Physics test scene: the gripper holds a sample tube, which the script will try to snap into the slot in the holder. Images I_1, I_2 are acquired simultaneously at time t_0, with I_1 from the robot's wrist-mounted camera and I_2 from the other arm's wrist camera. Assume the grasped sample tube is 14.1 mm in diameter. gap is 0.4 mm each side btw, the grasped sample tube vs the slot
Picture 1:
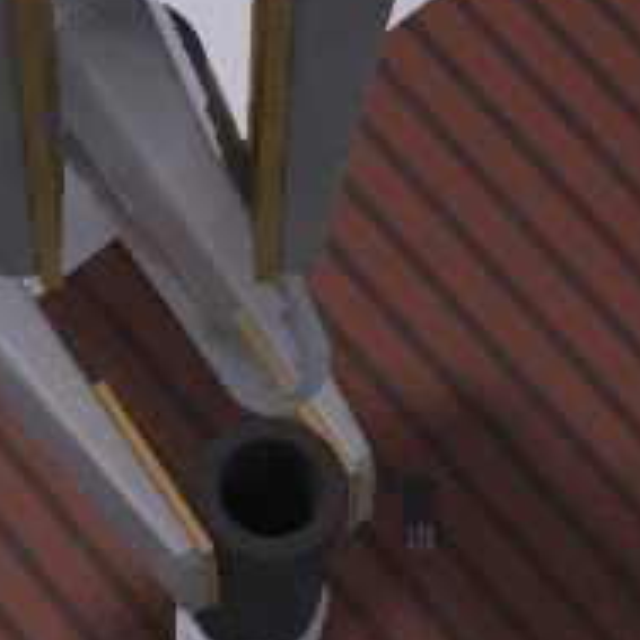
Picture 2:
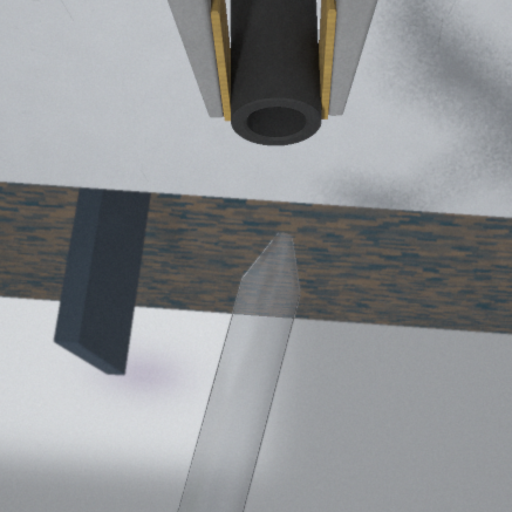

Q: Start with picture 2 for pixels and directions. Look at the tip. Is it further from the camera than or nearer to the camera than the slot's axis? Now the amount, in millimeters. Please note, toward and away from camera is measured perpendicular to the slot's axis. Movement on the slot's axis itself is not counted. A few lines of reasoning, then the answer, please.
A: Picture 2: tip at (285, 235), slot at (276, 124)
Picture 1: tip at (287, 382), slot at (271, 487)
Let g be the gap along the axis, d the offset away from picture 2's camera, and s the offset to the right in picture 2
s ≈ 1.4 mm
In picture 2 it looks 24.9 mm out along the axis: 0.87 g + 0.5 d = 24.9
In picture 1 it looks 13.8 mm out along the axis: 0.38 g - 0.71 d + 0.6 s = 13.8
Solving: g = 29.9 mm, d = -2.2 mm
Answer: Nearer, 2.2 mm
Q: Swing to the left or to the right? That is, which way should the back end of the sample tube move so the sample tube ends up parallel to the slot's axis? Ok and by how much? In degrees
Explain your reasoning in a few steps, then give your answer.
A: Tip at (285, 235)
50 mm back along its center line: (228, 447)
If it were straight, that would be at (290, 454)
The difference has a component of 63.5 px to the left
At about 4.61 px/mm, that's 63.5 / 4.61 = 13.8 mm
Its back end leans asin(13.8 / 50) = 16° that way, so its tip points to the right
Answer: Right, 16°
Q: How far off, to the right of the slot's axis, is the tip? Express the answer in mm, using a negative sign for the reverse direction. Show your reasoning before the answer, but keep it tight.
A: Tip at (285, 235), slot at (276, 124)
Gap along the axis ≈ 30.1 mm
Pushed straight in, it lands at (282, 119)
Its miss has a component of 5.7 px to the right
Scale that way ≈ 4.06 px/mm
Offset = 5.7 / 4.06 = 1.4 mm
Answer: +1.4
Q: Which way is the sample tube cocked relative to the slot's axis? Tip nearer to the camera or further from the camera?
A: Nearer
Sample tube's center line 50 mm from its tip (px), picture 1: (226, 273)
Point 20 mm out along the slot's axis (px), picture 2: (278, 199)
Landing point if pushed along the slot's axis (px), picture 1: (272, 470)
